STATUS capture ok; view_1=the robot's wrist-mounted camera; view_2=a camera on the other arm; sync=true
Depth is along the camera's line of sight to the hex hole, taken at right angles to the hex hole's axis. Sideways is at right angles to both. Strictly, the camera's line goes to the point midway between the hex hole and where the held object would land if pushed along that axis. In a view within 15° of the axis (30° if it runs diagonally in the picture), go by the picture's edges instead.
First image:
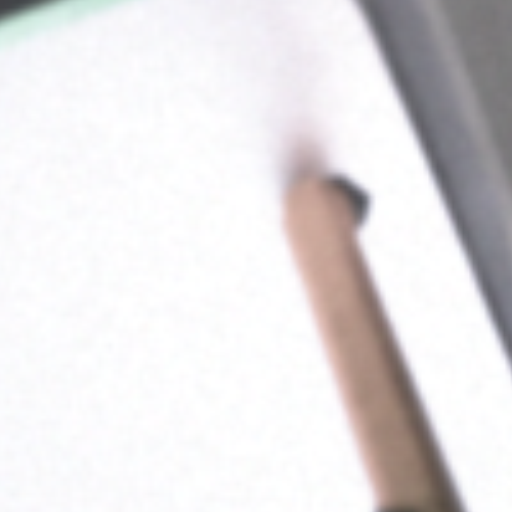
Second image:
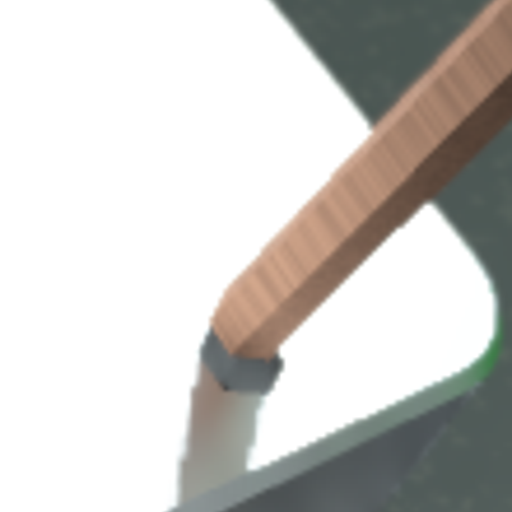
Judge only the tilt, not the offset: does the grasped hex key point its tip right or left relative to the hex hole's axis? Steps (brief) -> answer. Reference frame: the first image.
Tip at (309, 207)
30 mm back along its center line: (404, 464)
If it were straight, that would be at (342, 491)
The difference has a component of 64.9 px right
At about 15.82 px/mm, that's 64.9 / 15.82 = 4.1 mm
Its back end leans asin(4.1 / 30) = 8° that way, so its tip points left
=> left

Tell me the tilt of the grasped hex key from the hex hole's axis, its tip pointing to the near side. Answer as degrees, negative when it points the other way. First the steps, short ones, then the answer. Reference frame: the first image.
If it were straight, the grasped hex key would be seen about 36° from end-on
It's seen about 34° from end-on
Its back end leans 36 - 34 = 2° to the near side, so its tip points to the far side
=> -2
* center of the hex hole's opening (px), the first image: (336, 207)
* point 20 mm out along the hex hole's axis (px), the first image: (359, 385)
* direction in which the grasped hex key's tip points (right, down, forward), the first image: [-0.24, -0.67, 0.70]
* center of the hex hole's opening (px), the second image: (242, 357)
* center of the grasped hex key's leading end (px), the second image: (243, 327)
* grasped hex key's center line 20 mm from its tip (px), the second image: (395, 171)
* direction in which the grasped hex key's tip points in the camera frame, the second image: [-0.37, 0.37, 0.85]
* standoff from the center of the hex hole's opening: 0.5 mm
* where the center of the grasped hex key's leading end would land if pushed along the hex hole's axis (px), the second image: (240, 331)
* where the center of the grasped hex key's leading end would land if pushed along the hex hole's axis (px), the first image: (309, 203)

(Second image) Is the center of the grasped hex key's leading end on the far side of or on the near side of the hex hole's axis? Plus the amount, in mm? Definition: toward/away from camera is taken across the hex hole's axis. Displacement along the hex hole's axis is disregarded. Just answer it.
1.8 mm to the far side

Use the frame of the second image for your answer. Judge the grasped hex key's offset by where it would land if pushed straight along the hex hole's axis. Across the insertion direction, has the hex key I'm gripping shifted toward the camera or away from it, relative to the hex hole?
It has shifted away from the camera.
